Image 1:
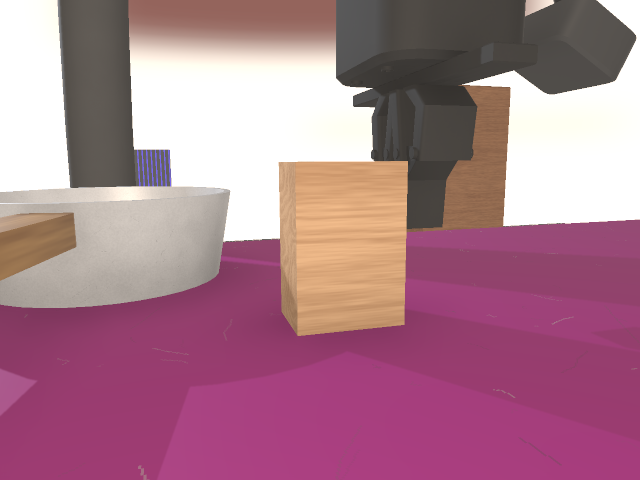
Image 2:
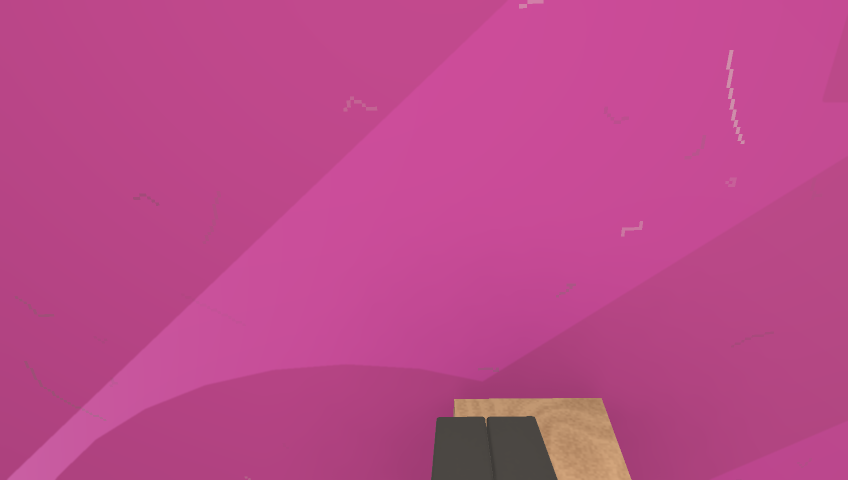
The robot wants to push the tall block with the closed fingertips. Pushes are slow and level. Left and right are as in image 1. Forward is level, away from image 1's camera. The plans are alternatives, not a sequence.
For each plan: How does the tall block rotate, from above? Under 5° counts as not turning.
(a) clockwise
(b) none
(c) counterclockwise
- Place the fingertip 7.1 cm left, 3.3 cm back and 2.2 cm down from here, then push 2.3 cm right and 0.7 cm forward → b
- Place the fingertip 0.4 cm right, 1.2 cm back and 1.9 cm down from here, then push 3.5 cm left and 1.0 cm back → b
